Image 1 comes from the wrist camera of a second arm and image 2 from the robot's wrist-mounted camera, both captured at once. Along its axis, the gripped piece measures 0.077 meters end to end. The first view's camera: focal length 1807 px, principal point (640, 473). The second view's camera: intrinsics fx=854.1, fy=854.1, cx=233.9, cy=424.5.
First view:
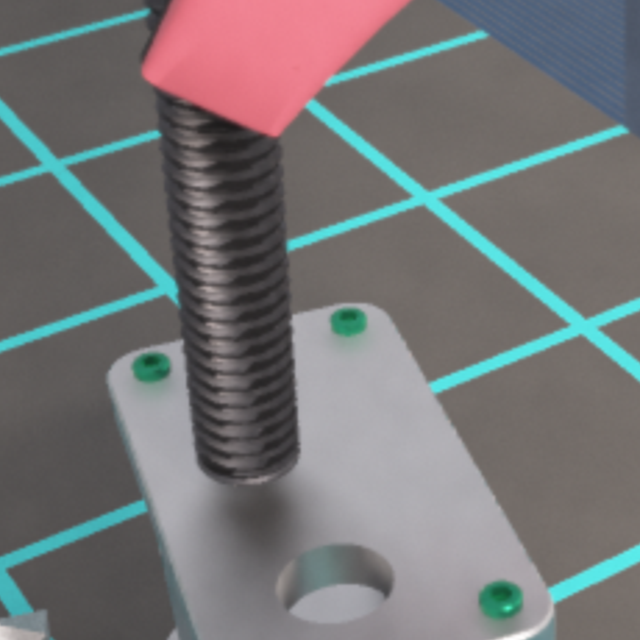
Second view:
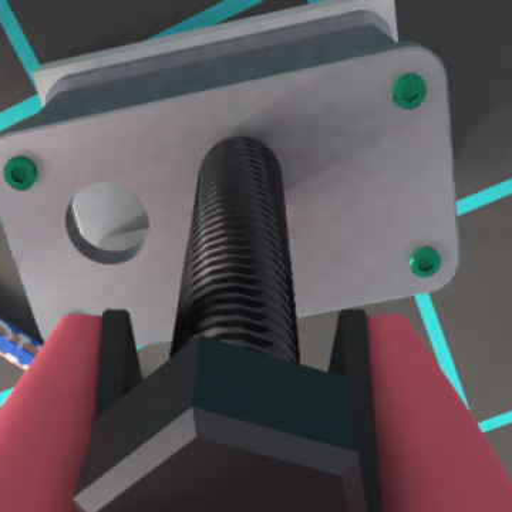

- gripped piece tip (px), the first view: (248, 456)
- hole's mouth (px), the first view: (335, 582)
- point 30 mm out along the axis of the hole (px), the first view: (305, 353)
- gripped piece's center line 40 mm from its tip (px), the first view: (220, 143)
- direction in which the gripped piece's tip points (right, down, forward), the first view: [-0.07, 0.77, 0.64]
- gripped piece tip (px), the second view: (240, 176)
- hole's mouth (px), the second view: (107, 224)
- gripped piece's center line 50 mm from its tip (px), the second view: (235, 350)
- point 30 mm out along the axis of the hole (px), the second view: (74, 303)
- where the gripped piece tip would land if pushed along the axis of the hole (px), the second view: (240, 170)
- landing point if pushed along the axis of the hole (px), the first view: (251, 476)
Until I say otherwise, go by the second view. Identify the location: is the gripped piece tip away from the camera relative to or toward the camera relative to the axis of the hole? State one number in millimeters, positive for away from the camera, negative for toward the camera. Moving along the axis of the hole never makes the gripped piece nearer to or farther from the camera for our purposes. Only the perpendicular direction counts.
-13
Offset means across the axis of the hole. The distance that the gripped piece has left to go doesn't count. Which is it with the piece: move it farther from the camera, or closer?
Move it farther from the camera, 13 mm.
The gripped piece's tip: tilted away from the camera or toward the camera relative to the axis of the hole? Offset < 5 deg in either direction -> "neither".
neither
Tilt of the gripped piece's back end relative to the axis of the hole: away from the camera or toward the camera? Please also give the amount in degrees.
away, 3.5 deg
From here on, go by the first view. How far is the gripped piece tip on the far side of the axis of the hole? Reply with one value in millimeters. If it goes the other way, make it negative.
20
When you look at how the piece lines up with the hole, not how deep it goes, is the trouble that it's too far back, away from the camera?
Yes
